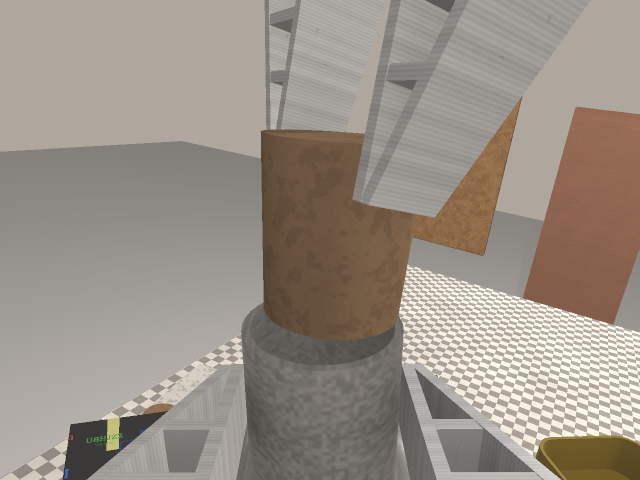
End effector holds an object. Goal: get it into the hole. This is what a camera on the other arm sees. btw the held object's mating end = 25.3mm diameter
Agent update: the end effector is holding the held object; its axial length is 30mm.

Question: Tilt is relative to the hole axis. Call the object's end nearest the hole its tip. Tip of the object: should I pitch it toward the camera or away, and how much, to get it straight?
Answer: Away, 3°
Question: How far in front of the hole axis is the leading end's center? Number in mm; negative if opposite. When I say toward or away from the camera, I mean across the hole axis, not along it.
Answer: 0.1
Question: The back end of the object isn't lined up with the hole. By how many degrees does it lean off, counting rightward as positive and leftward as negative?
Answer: +4°
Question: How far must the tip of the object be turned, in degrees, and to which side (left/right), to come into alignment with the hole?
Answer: 4 degrees, right
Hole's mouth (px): (322, 323)
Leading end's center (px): (330, 308)
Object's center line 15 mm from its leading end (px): (337, 226)
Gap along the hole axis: 3.2 mm
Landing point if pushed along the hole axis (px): (330, 324)
